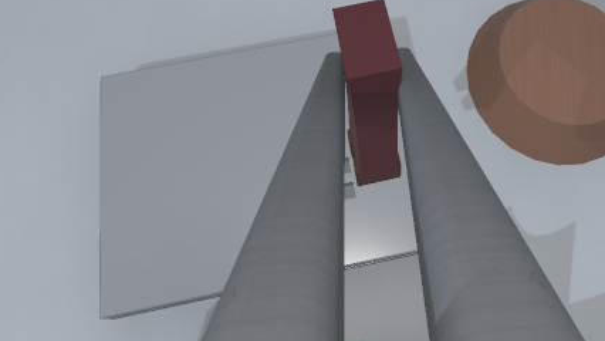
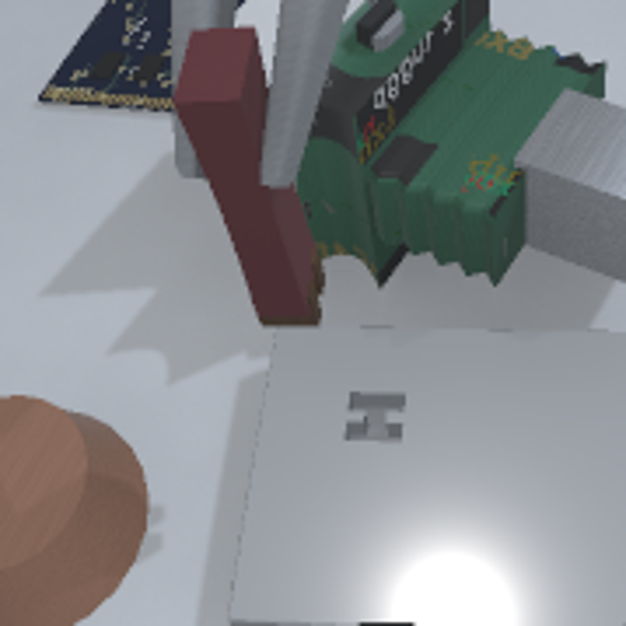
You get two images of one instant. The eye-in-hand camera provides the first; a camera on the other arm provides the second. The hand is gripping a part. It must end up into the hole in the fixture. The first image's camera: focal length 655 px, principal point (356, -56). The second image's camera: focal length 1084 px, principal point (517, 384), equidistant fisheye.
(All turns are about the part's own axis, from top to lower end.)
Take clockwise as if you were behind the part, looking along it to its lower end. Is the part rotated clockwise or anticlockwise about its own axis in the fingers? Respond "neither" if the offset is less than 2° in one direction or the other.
Anticlockwise
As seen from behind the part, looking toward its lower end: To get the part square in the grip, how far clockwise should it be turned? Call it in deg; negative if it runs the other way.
9
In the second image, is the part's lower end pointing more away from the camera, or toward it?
Away
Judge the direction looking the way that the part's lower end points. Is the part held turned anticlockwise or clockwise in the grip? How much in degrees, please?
Anticlockwise, 9°
